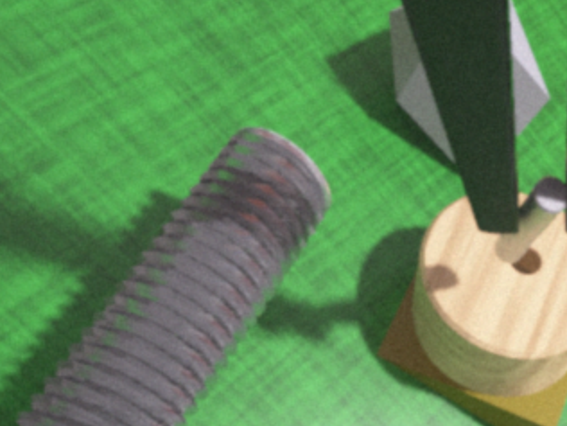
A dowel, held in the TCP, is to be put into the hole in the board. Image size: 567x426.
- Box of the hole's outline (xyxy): [509, 245, 541, 273]
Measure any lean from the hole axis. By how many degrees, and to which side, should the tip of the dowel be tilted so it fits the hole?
7° to the right
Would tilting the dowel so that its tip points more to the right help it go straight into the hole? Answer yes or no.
yes
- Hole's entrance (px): (525, 259)
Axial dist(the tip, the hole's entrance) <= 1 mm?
No
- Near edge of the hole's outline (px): (520, 272)
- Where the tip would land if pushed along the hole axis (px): (495, 286)
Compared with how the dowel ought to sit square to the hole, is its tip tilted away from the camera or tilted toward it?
Away from the camera
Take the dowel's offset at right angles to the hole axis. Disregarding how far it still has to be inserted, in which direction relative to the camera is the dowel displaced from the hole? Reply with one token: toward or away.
toward
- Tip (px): (508, 249)
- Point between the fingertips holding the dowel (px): (541, 217)
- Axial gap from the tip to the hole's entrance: 0.0129 m
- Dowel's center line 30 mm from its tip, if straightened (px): (547, 134)
